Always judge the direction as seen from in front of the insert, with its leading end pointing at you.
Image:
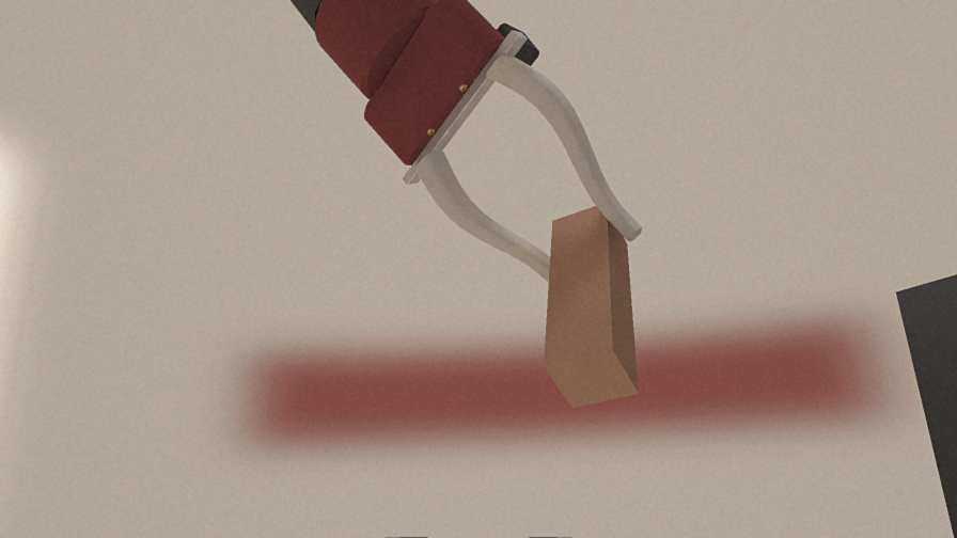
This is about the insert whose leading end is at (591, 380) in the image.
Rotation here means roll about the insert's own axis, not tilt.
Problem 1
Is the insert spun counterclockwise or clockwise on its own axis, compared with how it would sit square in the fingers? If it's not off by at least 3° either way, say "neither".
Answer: Clockwise

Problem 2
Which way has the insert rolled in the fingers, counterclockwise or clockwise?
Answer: Clockwise
